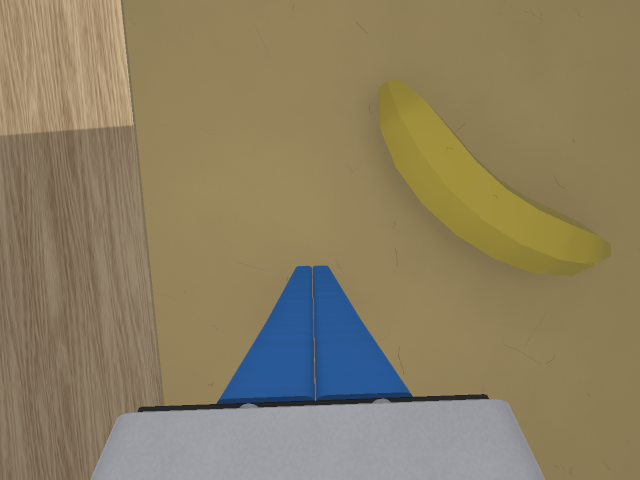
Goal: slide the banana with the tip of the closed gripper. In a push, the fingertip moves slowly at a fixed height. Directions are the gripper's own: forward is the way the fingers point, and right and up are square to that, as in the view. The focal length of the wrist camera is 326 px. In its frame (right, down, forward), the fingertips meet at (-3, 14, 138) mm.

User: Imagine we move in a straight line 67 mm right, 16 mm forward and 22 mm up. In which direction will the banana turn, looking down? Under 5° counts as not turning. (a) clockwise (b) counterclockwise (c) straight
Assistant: c

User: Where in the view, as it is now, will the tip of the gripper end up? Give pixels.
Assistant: (467, 205)

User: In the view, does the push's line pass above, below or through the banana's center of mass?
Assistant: Through it

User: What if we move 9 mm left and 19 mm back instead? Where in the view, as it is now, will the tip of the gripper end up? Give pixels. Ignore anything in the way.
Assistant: (290, 309)
